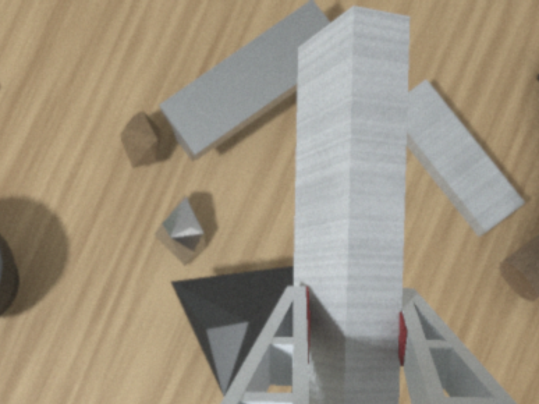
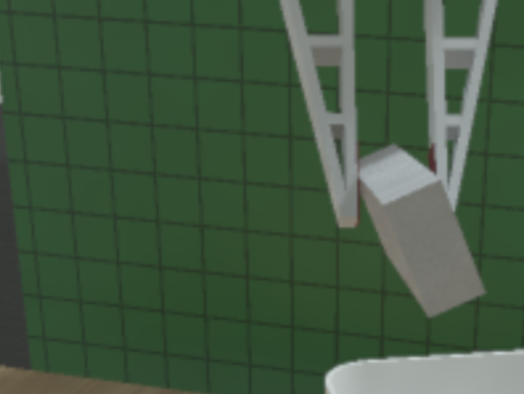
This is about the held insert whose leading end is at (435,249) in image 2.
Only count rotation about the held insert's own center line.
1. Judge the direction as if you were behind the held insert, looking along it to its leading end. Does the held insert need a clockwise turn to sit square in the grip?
no
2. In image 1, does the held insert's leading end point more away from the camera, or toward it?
away
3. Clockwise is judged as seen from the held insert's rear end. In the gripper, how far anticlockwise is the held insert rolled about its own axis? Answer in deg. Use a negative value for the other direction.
-24.2
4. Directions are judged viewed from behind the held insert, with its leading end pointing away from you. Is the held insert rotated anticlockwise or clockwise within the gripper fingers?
clockwise
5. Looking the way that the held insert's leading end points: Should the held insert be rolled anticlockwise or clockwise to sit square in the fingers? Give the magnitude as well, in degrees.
anticlockwise, 24.2°
